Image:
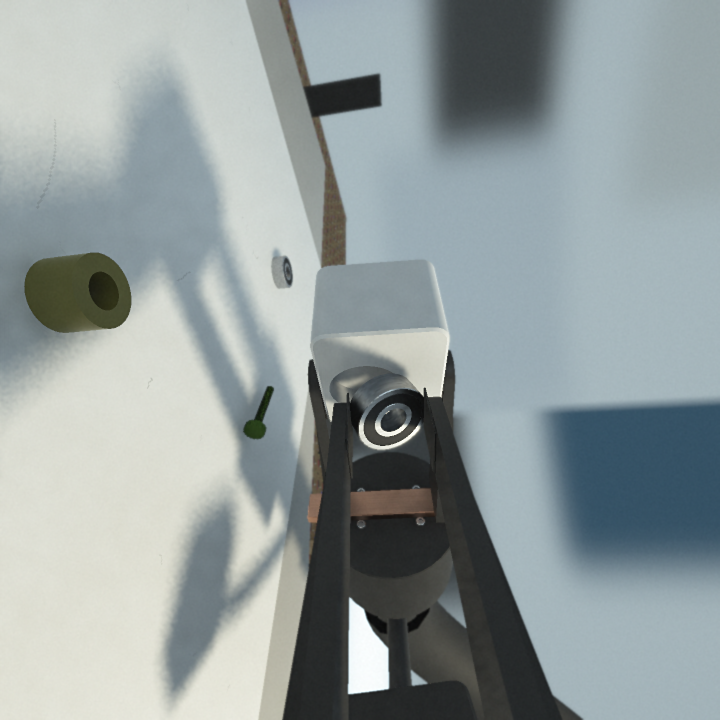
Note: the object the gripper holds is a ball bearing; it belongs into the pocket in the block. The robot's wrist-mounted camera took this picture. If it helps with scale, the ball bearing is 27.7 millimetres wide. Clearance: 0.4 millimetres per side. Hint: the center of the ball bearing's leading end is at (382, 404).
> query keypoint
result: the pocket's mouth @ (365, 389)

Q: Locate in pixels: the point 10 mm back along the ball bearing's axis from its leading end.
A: (393, 420)
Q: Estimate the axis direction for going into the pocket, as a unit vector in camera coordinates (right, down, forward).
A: [-0.02, -0.76, 0.65]
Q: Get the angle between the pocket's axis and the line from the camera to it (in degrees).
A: 54 degrees
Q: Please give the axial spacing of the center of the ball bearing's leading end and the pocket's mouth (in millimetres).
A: 7.0 mm
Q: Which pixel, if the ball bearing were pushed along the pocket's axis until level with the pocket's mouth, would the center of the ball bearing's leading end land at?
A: (381, 389)
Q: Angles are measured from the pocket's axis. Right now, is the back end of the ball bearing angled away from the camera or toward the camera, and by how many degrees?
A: Toward the camera, 17 degrees
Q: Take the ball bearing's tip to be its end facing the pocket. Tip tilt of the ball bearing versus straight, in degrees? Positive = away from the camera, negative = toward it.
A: +17°
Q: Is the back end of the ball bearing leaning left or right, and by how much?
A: Right, 21°
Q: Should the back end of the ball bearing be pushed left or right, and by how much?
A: Left, 21°
